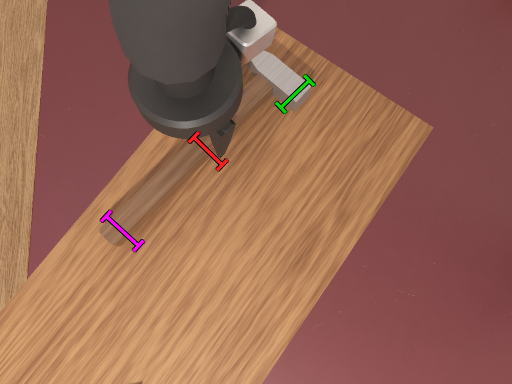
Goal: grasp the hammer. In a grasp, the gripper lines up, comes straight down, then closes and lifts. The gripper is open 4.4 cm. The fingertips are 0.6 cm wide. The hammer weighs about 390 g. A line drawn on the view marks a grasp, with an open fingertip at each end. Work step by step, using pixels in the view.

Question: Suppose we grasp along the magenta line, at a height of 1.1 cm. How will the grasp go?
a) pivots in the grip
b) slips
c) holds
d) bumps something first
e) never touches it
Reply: Open fingertips: (106, 216) and (138, 245)
Way in: clear.
The fingers overlap it by 0.7 cm from their tips.
Width at the pads: 2.1 cm
Once gripped, the pads press on it head-on.
Weight: about 390 g
Center of mass: (264, 87), 20.6 cm horizontally from the middle of where it's gripped
That's more twist than the pads can resist.
Answer: a
